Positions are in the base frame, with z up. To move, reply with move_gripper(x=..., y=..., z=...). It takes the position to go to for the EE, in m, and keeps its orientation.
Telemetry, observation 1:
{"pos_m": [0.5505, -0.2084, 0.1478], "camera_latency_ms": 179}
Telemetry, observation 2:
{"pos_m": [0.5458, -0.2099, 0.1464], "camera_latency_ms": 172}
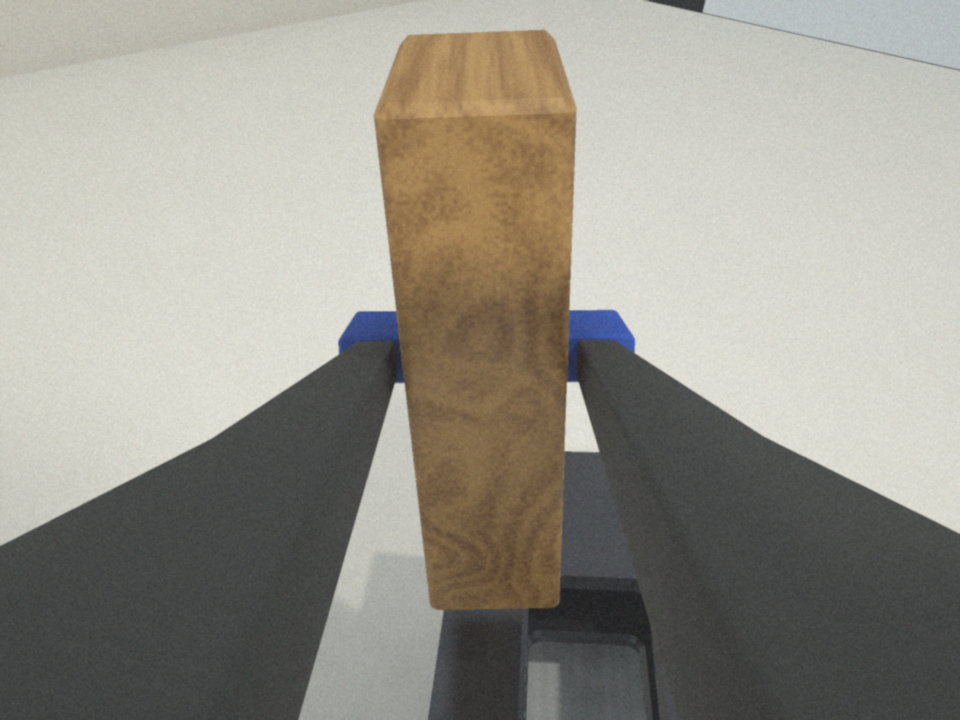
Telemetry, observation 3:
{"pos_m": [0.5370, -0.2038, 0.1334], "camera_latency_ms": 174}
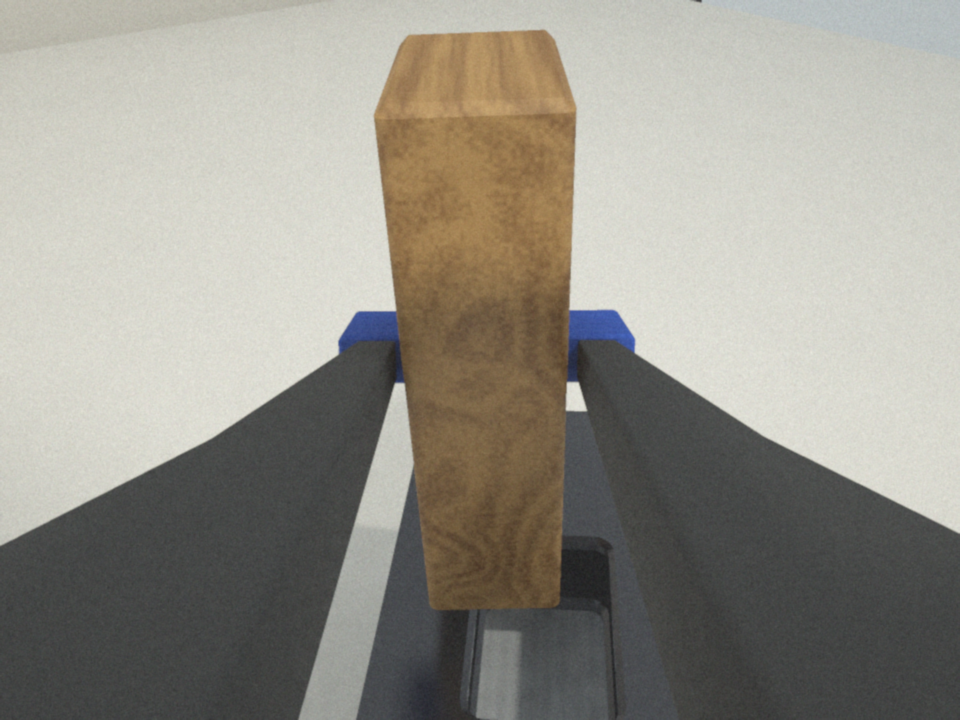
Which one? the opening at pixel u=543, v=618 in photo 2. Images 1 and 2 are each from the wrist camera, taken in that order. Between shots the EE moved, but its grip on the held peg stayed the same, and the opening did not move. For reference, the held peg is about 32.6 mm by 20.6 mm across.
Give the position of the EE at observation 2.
[0.5458, -0.2099, 0.1464]
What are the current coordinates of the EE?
[0.5370, -0.2038, 0.1334]
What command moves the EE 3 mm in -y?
move_gripper(x=0.5370, y=-0.2068, z=0.1334)
